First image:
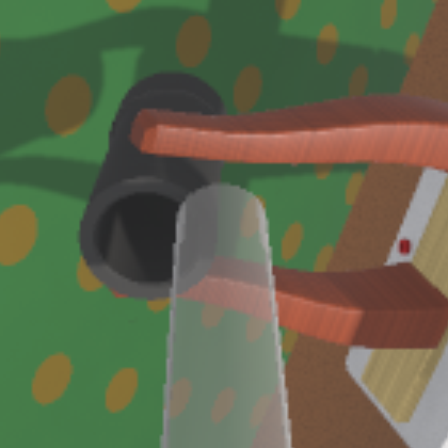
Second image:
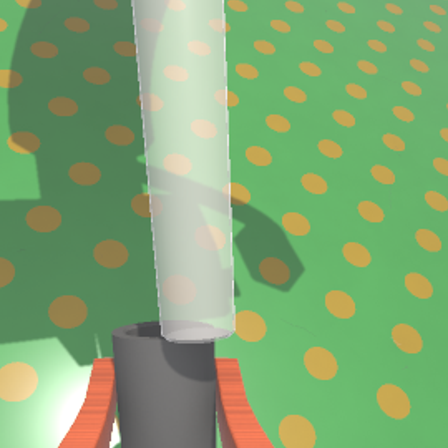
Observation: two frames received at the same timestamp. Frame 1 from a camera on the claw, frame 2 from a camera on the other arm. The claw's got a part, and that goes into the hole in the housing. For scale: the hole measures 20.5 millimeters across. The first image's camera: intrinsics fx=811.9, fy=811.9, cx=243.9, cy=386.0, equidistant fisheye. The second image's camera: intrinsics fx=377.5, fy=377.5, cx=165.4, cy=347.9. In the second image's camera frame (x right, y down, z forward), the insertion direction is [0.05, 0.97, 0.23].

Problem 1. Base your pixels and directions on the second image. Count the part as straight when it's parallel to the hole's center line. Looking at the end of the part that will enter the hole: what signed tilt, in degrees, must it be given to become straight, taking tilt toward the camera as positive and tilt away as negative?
2.2°
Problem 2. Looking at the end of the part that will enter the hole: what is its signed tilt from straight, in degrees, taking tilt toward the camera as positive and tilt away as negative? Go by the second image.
-2.2°
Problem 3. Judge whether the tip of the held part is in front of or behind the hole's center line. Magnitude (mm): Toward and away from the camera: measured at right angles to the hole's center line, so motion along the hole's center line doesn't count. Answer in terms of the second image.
12.8 mm in front
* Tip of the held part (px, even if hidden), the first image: (221, 221)
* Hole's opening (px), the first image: (147, 241)
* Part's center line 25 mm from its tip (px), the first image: (223, 292)
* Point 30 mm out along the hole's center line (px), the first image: (130, 325)
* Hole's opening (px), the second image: (163, 328)
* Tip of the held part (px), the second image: (198, 334)
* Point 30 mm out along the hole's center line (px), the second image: (157, 211)
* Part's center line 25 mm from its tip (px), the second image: (191, 224)
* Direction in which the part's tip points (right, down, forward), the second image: [0.08, 0.96, 0.27]
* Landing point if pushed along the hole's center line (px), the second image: (198, 337)
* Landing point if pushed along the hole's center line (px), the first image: (221, 220)
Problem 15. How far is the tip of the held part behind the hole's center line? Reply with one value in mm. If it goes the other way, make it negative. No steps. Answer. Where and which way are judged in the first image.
-6.7
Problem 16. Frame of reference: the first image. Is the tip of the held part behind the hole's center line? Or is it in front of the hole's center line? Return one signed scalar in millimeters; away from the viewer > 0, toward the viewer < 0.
-6.7
